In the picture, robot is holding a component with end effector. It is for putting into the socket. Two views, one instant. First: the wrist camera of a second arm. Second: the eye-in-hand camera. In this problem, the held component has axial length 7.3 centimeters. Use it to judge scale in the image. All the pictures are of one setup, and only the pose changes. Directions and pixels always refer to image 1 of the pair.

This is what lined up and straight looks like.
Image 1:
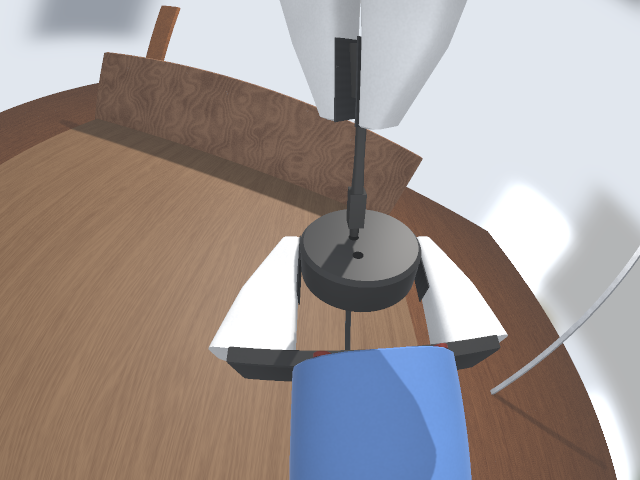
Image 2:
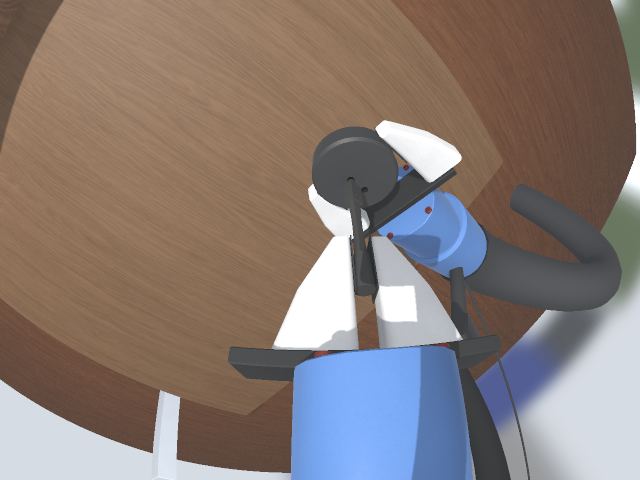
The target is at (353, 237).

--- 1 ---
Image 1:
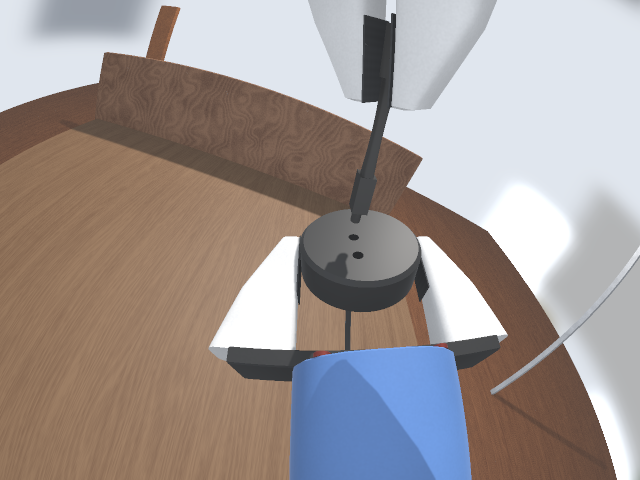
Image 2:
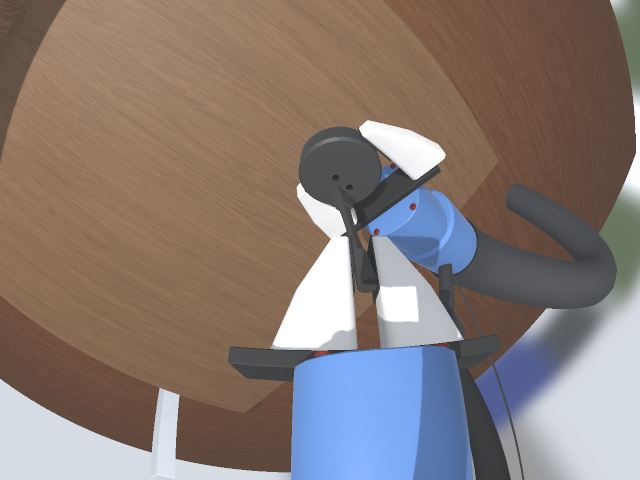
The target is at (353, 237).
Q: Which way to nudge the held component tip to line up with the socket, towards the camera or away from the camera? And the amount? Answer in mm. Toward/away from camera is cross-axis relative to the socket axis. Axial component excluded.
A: away, 1 mm
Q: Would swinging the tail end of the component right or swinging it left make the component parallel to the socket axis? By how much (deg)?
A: left, 9°
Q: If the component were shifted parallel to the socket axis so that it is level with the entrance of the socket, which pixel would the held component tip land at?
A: (353, 239)

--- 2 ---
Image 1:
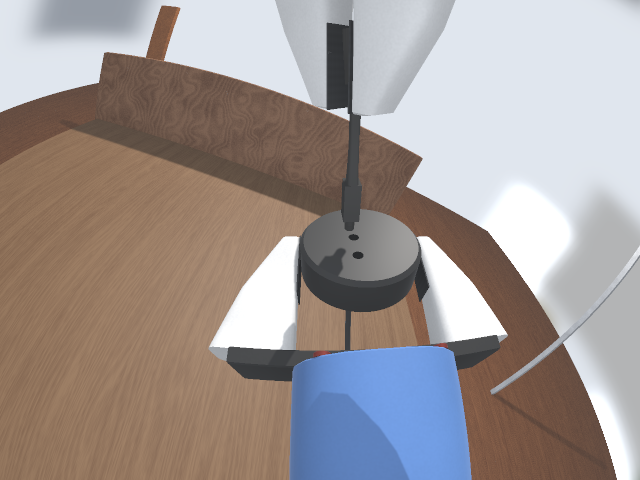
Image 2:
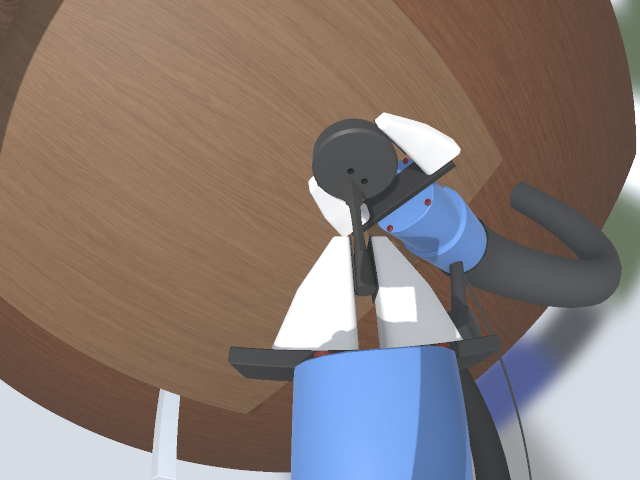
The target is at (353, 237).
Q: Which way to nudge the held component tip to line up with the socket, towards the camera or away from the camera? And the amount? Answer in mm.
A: away, 2 mm
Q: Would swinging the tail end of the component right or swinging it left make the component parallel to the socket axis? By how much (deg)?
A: 0°
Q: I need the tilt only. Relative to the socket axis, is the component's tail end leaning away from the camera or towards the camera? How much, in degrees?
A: 0°
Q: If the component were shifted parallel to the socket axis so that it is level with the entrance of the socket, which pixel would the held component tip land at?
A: (348, 240)

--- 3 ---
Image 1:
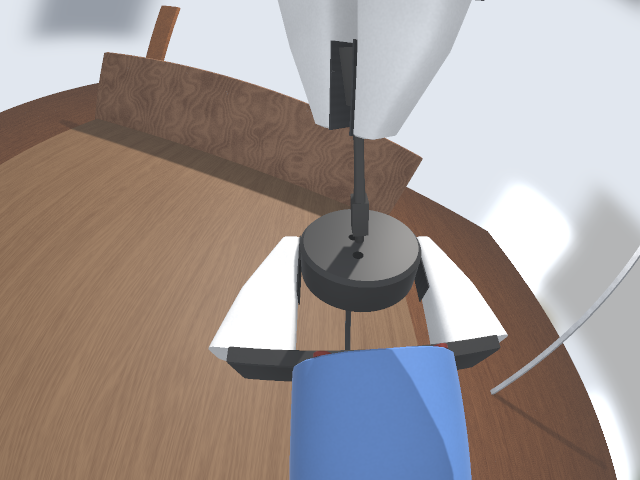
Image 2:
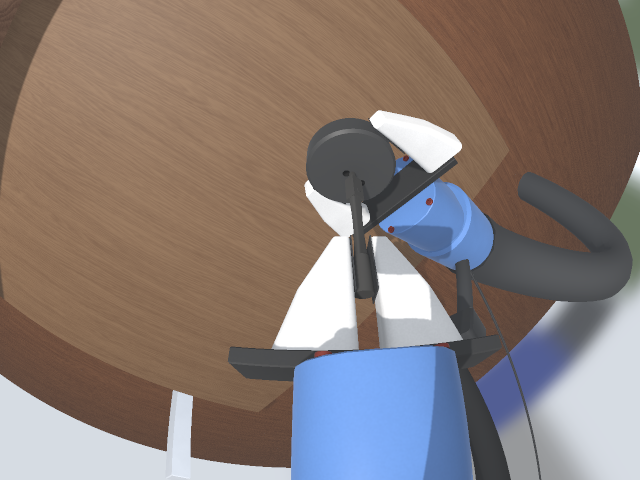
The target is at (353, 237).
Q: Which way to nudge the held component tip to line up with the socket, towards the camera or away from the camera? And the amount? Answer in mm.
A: away, 2 mm
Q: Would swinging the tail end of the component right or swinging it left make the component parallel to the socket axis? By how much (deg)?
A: right, 4°
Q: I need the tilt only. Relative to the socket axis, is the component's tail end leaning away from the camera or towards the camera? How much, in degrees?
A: towards, 4°
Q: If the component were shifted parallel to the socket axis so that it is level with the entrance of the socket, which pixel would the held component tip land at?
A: (359, 241)

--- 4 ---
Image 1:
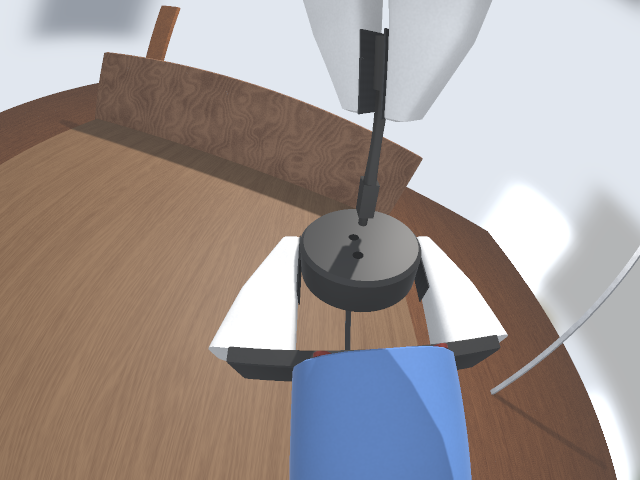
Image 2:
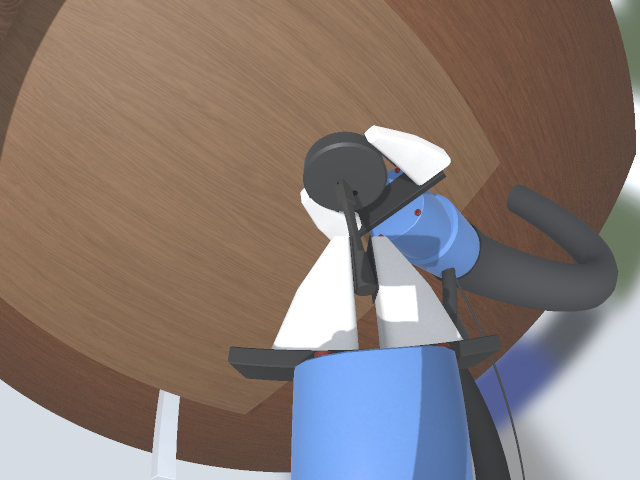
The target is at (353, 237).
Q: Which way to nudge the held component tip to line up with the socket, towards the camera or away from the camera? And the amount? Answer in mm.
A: towards, 4 mm
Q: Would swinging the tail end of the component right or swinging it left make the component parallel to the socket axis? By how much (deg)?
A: left, 4°
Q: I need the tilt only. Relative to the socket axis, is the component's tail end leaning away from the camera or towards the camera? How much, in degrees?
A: towards, 3°
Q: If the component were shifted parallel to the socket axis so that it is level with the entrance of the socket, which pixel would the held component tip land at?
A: (361, 232)

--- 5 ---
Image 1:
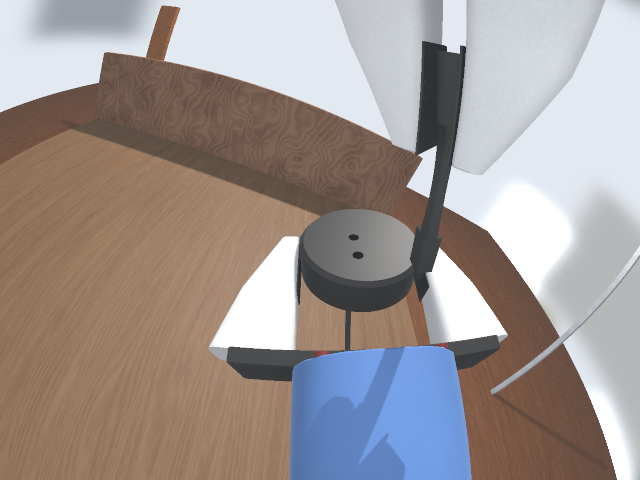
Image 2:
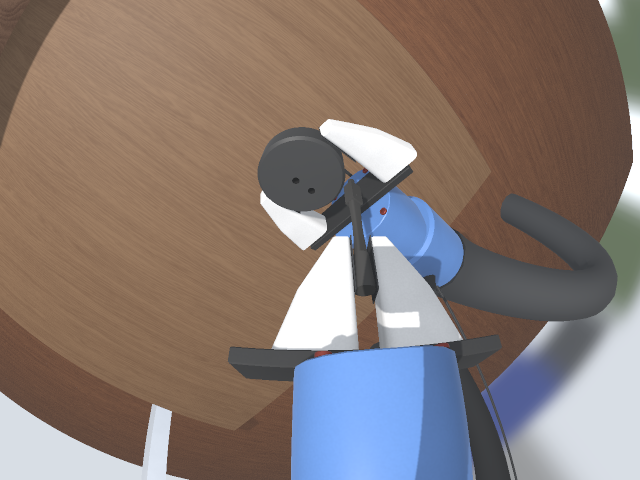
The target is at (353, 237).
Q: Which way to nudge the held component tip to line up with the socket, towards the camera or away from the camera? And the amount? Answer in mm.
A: away, 17 mm
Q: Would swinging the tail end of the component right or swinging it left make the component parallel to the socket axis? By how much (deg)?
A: right, 2°
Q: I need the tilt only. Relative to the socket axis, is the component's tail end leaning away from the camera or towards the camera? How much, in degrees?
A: towards, 3°
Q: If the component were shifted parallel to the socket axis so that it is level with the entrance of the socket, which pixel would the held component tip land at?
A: (417, 276)
